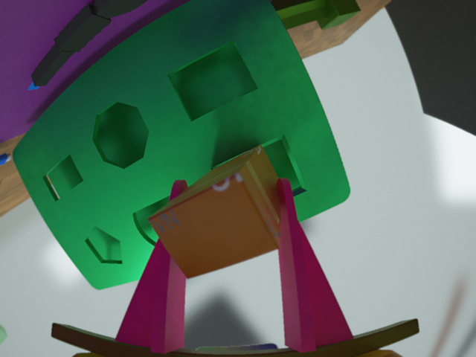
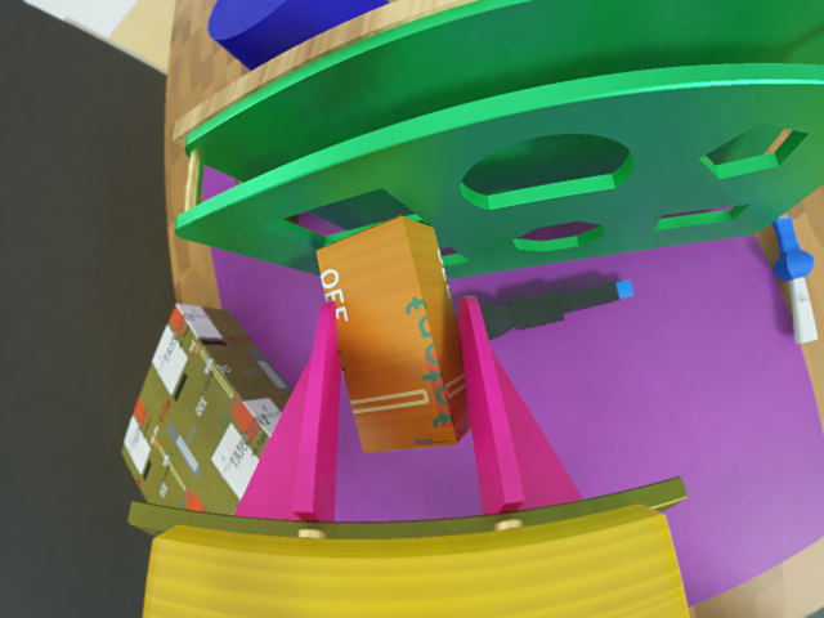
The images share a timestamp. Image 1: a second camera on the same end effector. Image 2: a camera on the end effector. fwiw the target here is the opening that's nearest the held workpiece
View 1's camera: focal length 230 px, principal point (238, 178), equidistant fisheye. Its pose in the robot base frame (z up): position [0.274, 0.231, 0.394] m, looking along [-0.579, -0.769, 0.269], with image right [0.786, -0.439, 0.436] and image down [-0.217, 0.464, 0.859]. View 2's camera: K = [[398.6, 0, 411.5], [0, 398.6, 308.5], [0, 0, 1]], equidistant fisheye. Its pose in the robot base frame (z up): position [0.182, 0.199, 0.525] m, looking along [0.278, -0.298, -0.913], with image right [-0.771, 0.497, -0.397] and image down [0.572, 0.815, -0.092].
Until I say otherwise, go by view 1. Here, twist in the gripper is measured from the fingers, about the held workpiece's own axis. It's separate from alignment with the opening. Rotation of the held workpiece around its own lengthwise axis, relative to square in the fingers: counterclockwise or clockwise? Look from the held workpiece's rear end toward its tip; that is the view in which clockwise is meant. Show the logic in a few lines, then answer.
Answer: Across its tip, its midline runs from (235, 158) to (254, 194)
Square in the fingers, that would run from (244, 156) to (245, 195)
So it's rolled about 28° counterclockwise
So: Counterclockwise
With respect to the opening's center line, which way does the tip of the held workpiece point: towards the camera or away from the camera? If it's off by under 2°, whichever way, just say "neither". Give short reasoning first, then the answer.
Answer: Tip at (245, 176)
50 mm back along its center line: (218, 218)
If it were straight, that would be at (245, 228)
The difference has a component of 11.6 px towards the camera
At about 3.0 px/mm, that's 11.6 / 3.0 = 3.9 mm
Its rear end leans asin(3.9 / 50) = 4° that way, so its tip points away from the camera
So: Away
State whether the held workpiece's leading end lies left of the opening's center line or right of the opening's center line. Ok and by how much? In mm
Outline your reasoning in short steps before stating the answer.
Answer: Tip at (245, 176), opening at (260, 179)
Gap along the axis ≈ 3.3 mm
Pushed straight in, it lands at (244, 174)
Its miss has a component of 14.8 px left
Scale that way ≈ 1.96 px/mm
Offset = 14.8 / 1.96 = 7.6 mm
So: Left, 7.6 mm
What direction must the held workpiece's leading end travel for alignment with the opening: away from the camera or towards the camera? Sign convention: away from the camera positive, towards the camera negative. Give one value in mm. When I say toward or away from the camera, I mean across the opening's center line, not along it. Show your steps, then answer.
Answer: View 1: tip at (245, 176), opening at (260, 179)
View 2: tip at (375, 236), opening at (347, 225)
Let g be the gap along the axis, d the offset away from view 1's camera, and s the offset to the right in view 1
s ≈ -7.5 mm
In view 1 it looks -3.1 mm out along the axis: 0.32 g + 0.94 d + 0.09 s = -3.1
In view 2 it looks 3.8 mm out along the axis: 0.94 g - 0.34 d + 0.08 s = 3.8
Solving: g = 3.3 mm, d = -3.7 mm
So: 3.7
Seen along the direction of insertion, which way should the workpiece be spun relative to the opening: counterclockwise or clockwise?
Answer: It should be spun clockwise.
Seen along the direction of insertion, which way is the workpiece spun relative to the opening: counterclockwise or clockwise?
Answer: It's spun counterclockwise.
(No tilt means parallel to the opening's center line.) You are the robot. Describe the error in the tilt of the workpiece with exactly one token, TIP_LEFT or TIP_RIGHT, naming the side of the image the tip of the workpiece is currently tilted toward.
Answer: TIP_RIGHT
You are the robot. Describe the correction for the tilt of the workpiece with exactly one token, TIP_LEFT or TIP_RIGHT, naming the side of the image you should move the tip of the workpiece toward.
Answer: TIP_LEFT
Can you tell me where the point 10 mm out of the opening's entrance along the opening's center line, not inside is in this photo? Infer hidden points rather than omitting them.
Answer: (261, 186)
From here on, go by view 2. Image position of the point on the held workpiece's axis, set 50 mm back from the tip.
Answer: (415, 403)
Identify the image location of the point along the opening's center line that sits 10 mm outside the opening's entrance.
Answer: (348, 258)
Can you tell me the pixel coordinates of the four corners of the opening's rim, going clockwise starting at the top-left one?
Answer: (267, 227), (379, 192), (423, 225), (325, 248)
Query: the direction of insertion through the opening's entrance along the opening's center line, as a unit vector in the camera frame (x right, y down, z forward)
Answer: [-0.08, -0.99, 0.14]
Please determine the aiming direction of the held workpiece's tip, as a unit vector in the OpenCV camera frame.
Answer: [-0.23, -0.97, 0.07]
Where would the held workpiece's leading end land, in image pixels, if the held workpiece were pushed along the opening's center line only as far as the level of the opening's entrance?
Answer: (374, 226)
